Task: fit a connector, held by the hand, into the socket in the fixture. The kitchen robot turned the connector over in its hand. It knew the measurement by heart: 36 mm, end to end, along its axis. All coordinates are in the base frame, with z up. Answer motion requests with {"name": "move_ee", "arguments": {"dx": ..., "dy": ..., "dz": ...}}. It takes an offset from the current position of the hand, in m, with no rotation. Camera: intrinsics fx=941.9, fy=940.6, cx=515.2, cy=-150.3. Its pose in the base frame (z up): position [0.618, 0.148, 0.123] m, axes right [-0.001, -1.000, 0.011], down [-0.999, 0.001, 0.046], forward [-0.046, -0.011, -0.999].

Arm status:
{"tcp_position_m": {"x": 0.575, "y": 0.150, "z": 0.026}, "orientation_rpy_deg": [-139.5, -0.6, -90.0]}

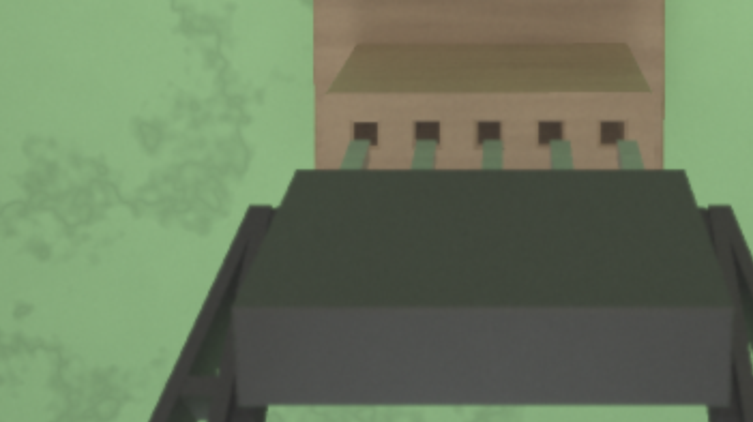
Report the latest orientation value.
[-139.5, -0.6, -90.0]
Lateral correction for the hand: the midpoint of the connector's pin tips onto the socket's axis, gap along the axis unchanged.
{"name": "move_ee", "arguments": {"dx": -0.001, "dy": 0.001, "dz": 0.000}}
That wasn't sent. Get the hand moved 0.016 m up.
{"name": "move_ee", "arguments": {"dx": 0.000, "dy": 0.000, "dz": 0.016}}
